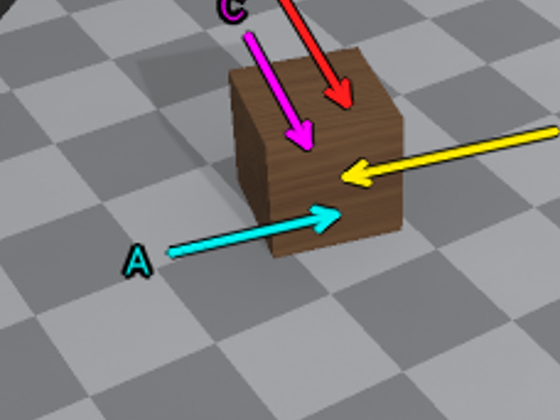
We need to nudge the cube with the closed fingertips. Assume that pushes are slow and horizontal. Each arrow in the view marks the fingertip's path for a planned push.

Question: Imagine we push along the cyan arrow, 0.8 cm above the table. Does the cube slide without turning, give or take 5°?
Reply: No
